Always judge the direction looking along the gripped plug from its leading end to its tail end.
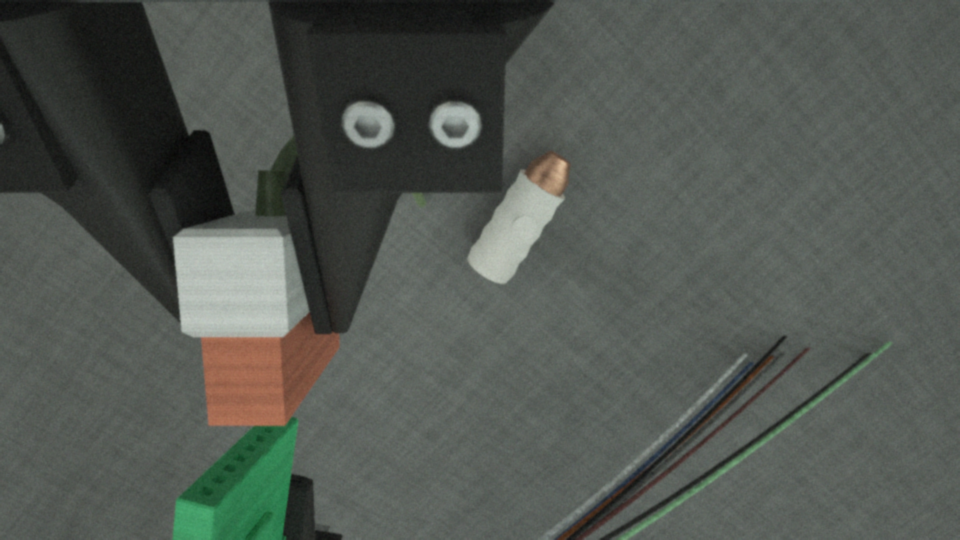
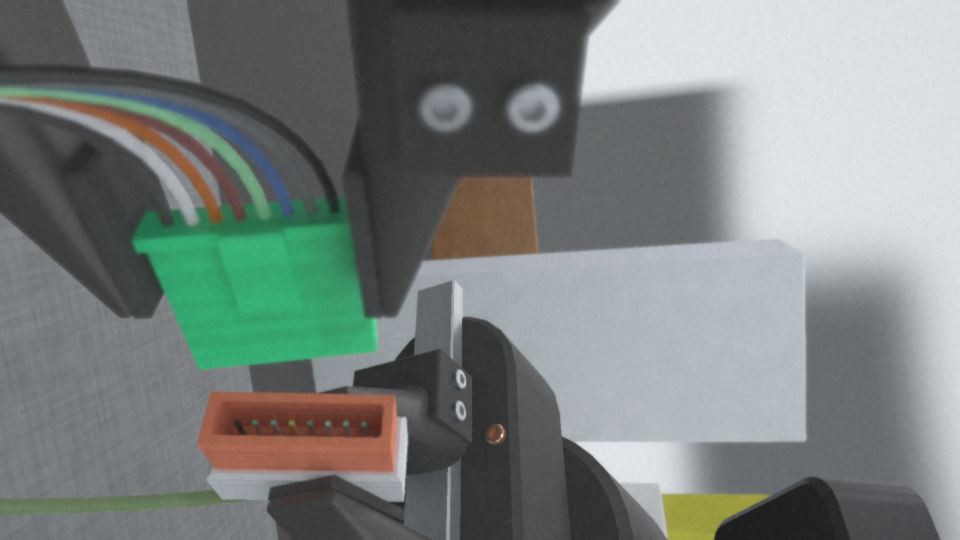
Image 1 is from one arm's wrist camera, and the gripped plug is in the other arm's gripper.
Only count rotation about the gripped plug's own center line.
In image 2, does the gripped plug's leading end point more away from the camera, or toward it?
away
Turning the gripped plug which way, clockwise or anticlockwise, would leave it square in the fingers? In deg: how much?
anticlockwise, 8 deg
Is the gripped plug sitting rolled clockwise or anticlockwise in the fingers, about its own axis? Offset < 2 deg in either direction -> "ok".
clockwise
